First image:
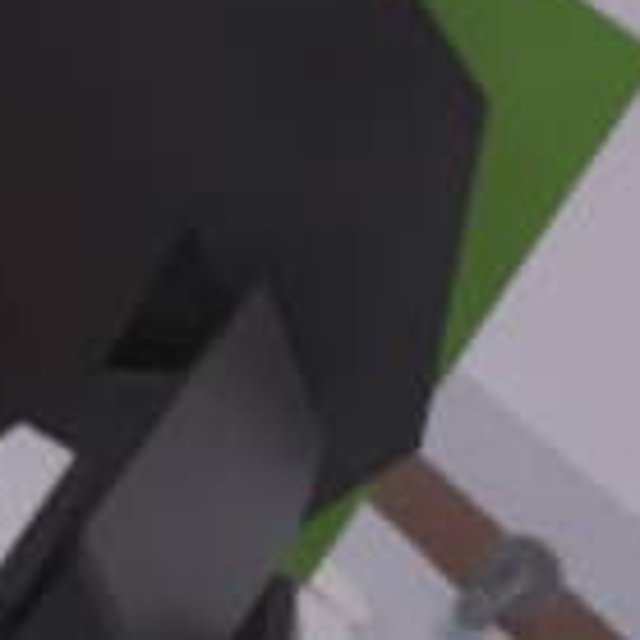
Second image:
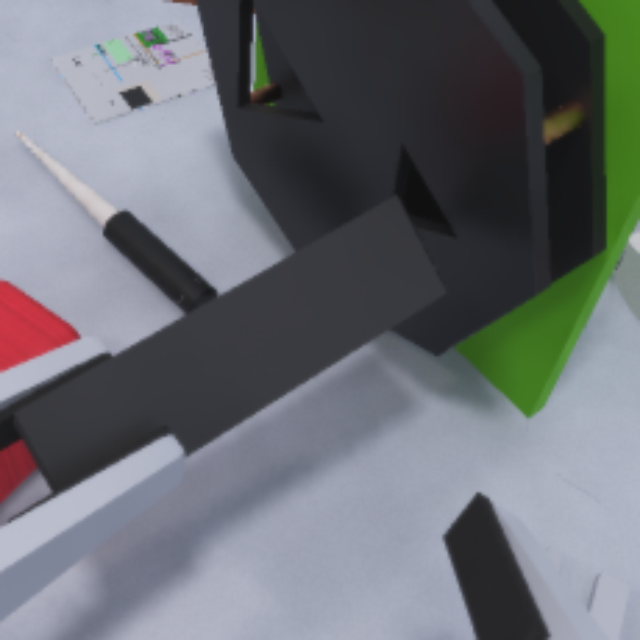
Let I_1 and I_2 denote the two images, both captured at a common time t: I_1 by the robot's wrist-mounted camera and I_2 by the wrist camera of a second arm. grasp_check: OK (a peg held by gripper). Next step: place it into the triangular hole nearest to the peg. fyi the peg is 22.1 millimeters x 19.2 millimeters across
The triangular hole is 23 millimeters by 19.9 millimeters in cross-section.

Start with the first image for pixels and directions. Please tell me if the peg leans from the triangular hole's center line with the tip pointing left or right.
right
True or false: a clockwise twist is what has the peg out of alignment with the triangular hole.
True
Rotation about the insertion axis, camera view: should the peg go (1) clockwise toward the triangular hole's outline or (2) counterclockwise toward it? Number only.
2
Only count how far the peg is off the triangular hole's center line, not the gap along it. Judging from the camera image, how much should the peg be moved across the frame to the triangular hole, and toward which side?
8 mm toward the left
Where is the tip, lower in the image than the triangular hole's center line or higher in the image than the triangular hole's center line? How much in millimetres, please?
lower, 4 mm
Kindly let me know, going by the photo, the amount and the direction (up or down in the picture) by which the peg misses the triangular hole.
Down, 4 mm
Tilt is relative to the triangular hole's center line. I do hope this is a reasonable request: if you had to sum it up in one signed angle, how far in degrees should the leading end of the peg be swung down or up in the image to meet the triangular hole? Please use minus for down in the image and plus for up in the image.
-3°
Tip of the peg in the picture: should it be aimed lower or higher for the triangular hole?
lower
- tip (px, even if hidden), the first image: (247, 376)
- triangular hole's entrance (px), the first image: (185, 328)
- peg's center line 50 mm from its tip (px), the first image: (161, 523)
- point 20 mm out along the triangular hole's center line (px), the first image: (167, 360)
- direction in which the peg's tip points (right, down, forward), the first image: [0.05, -0.32, 0.95]
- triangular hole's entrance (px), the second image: (414, 202)
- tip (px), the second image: (410, 245)
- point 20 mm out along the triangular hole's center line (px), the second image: (344, 241)
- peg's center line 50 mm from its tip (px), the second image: (203, 368)
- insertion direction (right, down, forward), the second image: [0.79, -0.43, 0.44]
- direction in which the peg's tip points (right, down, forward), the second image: [0.82, -0.47, 0.34]
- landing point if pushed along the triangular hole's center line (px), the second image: (445, 224)
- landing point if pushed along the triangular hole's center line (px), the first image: (253, 359)
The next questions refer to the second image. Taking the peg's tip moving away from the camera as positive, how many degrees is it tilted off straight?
-6°
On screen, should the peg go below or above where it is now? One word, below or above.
above
